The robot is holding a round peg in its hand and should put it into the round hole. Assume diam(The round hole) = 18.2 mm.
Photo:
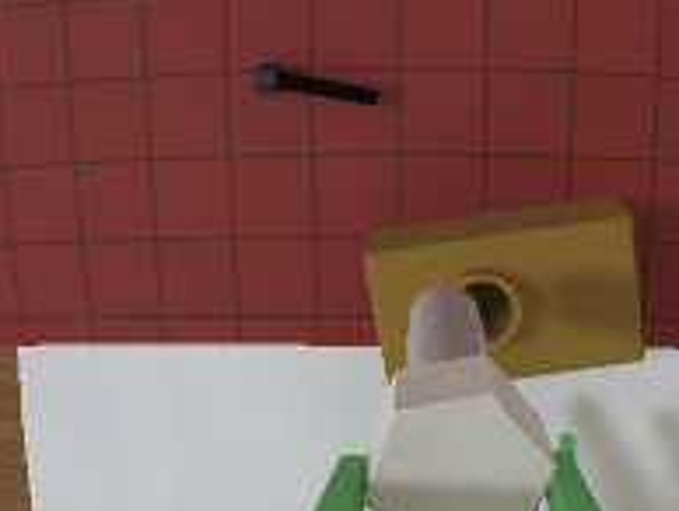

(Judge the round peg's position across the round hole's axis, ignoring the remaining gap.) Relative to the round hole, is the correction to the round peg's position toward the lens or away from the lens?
Away from the lens

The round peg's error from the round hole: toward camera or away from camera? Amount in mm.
Toward camera, 8 mm.

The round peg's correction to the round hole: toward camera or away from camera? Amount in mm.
Away from camera, 8 mm.

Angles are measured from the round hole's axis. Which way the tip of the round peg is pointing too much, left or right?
It points too much to the left.

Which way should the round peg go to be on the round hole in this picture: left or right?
right

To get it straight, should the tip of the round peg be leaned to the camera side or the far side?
Lean it 4° to the camera side.
